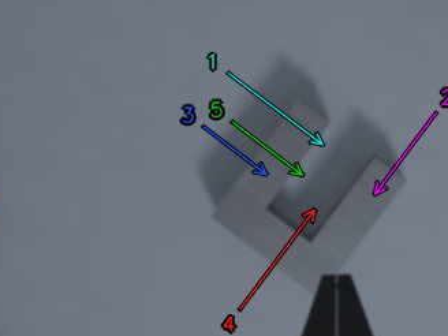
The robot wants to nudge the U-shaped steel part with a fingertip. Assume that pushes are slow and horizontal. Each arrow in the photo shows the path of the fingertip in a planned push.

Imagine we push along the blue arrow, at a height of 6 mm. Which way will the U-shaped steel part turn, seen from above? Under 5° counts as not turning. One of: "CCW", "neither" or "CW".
neither
